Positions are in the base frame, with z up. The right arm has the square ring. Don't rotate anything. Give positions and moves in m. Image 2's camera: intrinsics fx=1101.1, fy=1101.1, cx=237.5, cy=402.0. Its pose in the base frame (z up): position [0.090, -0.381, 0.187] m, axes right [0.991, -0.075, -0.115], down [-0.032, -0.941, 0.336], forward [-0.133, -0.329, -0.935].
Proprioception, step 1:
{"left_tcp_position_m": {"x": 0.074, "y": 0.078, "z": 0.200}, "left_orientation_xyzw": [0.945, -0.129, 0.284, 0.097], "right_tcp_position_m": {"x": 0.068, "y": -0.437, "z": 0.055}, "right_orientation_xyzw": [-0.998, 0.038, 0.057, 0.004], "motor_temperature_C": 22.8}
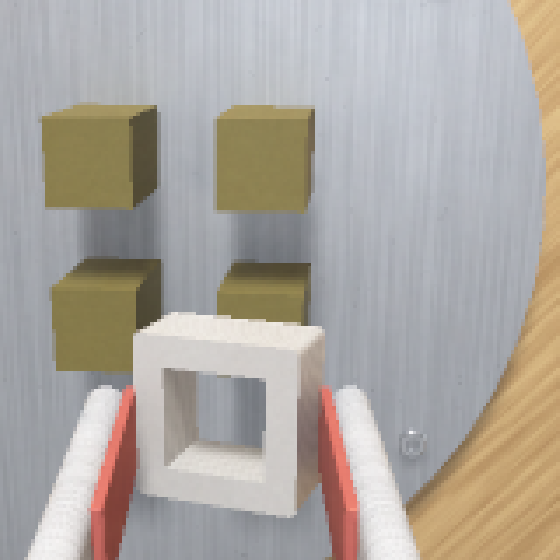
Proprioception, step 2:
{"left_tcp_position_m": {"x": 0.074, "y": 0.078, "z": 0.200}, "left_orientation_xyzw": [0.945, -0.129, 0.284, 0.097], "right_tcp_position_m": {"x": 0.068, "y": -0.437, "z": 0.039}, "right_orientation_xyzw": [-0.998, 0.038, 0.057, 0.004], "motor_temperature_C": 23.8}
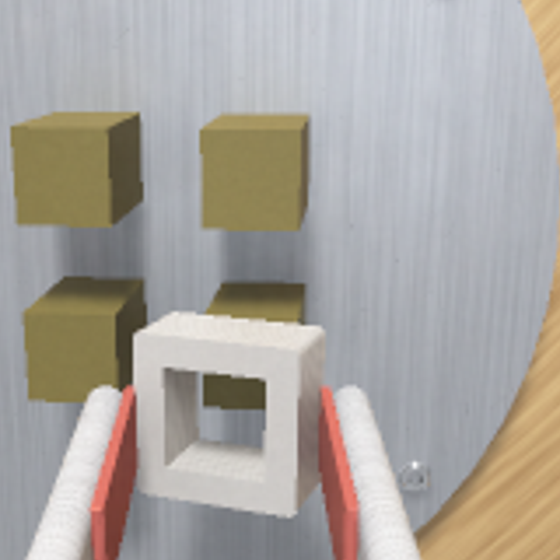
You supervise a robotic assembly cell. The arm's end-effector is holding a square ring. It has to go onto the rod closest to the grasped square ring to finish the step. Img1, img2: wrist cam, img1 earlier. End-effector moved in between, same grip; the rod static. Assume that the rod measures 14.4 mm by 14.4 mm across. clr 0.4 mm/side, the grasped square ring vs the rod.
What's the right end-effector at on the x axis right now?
0.068
